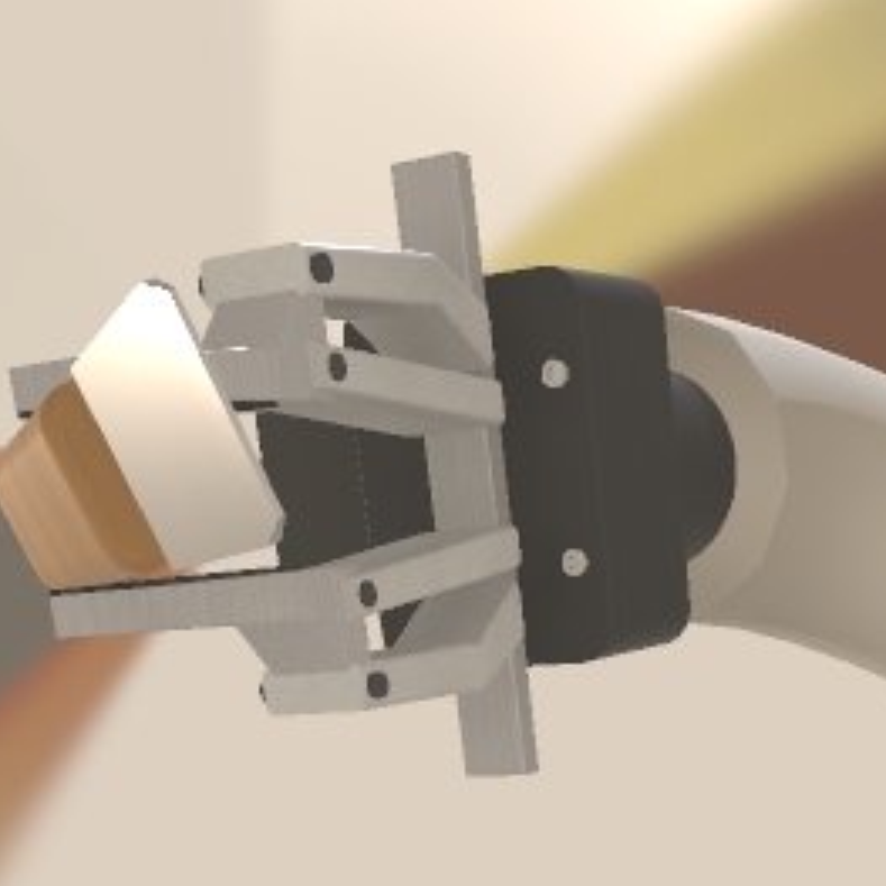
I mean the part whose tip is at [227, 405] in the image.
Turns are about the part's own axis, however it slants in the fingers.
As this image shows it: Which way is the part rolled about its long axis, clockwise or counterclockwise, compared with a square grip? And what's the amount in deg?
counterclockwise, 19 degrees

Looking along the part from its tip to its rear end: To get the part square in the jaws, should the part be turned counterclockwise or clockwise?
clockwise

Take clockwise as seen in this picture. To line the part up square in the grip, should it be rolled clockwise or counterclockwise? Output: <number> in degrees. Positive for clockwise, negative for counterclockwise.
19

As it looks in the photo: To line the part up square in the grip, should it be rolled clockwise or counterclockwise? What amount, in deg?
clockwise, 19 degrees
